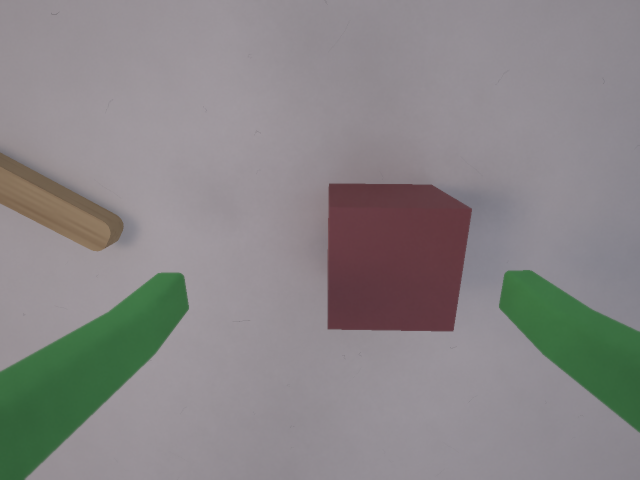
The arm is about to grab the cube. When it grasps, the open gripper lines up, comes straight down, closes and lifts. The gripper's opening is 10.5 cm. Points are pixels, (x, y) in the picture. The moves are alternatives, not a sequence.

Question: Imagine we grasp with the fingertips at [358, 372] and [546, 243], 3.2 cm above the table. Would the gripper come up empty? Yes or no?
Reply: Yes

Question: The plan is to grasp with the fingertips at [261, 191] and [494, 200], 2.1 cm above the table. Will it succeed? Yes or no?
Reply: Yes

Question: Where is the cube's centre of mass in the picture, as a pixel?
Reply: [384, 249]

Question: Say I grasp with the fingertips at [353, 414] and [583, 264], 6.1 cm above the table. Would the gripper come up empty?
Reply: Yes

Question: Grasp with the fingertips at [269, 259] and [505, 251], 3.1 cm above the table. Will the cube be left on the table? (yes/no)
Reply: no

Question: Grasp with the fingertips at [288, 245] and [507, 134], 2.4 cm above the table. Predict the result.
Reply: It slips out as the fingers close.

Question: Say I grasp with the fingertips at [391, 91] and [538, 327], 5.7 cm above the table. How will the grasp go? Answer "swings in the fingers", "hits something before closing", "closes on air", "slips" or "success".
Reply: closes on air

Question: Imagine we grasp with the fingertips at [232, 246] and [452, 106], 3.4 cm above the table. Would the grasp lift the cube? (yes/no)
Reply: no

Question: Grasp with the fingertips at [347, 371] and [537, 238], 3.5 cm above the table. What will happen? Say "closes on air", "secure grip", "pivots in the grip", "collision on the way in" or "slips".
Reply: slips

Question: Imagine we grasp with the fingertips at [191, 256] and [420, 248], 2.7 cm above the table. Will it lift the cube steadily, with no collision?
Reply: No
